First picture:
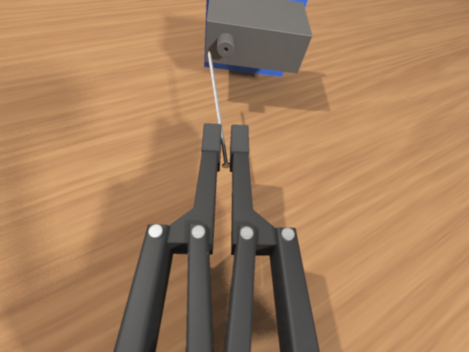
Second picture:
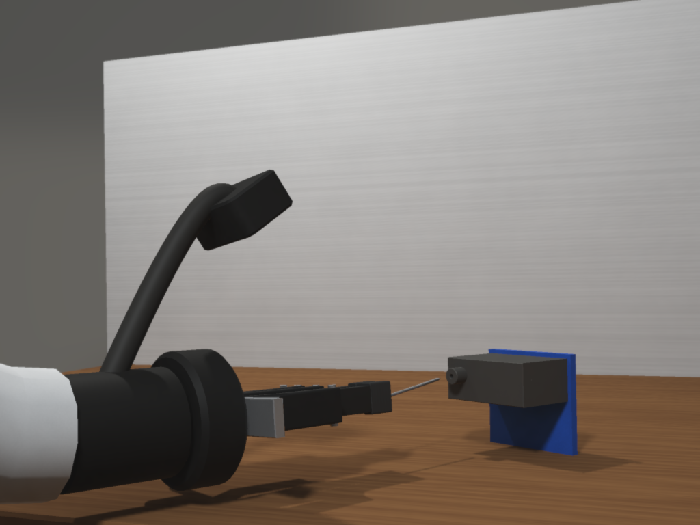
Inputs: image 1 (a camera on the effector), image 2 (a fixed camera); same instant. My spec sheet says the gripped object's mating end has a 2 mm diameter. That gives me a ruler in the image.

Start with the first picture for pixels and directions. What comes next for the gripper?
Tilt the gripped object's rear end 10° left and 7° toward the camera, pivoting on its tip. Move the gripped object 1.02 cm right and 0.21 cm toward the camera. Then guide it straight in.
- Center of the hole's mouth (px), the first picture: [225, 49]
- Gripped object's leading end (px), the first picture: [208, 51]
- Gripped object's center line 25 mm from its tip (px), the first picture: [213, 81]
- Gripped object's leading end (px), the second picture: [440, 378]
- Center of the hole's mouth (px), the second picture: [451, 376]
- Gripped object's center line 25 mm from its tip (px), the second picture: [417, 386]
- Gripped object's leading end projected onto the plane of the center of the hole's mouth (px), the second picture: [440, 378]
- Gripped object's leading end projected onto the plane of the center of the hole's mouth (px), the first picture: [209, 50]
